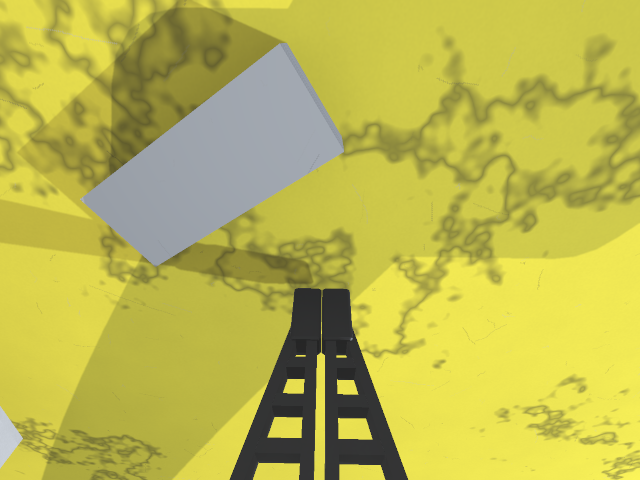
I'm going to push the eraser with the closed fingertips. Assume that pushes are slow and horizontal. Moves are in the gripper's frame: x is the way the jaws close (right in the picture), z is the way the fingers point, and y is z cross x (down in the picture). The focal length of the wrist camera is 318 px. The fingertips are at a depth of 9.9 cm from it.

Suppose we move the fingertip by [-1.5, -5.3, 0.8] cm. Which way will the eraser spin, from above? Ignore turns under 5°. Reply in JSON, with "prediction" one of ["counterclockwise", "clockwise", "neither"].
{"prediction": "counterclockwise"}
